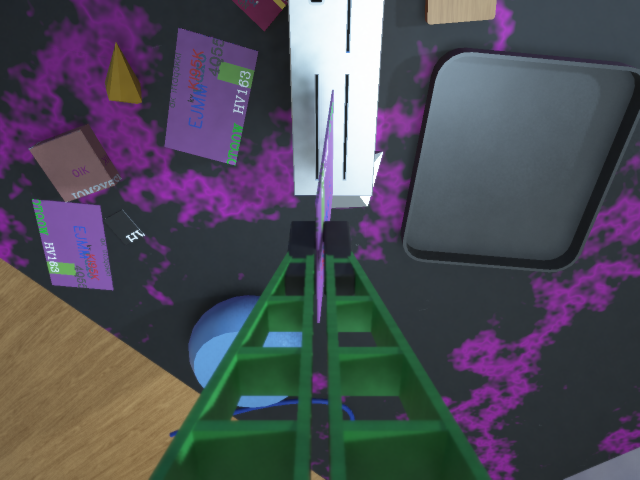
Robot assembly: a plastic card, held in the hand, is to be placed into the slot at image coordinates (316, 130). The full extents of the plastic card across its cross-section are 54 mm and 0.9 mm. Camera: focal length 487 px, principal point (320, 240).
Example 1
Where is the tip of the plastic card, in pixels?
(332, 144)
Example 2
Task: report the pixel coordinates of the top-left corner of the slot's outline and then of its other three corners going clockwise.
(315, 77), (318, 77), (318, 177), (316, 177)
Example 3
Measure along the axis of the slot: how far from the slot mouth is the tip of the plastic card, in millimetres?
21.2 mm
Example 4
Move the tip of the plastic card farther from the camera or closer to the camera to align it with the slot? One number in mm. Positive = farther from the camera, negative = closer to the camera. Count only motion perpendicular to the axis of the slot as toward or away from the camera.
+0.3
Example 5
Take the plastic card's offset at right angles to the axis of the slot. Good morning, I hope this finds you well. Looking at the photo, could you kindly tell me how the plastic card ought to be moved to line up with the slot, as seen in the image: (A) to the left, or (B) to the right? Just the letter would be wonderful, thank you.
A
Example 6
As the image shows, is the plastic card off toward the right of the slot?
Yes
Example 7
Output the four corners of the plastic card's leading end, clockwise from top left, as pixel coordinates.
(331, 92), (334, 92), (332, 190), (331, 190)
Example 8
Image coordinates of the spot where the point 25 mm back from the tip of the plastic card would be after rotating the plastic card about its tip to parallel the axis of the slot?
(332, 165)
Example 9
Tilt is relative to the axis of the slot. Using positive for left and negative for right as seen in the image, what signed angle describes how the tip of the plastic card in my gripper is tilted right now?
-3°
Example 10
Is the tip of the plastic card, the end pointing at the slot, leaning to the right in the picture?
Yes
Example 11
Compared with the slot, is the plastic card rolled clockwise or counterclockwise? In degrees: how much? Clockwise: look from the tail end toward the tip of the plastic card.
0°
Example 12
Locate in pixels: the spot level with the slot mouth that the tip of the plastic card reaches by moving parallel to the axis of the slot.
(332, 130)
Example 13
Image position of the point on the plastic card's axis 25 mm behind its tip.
(329, 173)
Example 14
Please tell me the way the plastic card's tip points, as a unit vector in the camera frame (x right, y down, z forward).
[0.08, -0.64, 0.77]
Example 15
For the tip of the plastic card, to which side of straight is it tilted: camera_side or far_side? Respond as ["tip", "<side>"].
["tip", "camera_side"]
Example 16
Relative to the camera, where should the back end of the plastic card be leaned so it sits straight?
Toward the camera
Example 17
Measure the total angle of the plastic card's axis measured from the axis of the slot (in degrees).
9
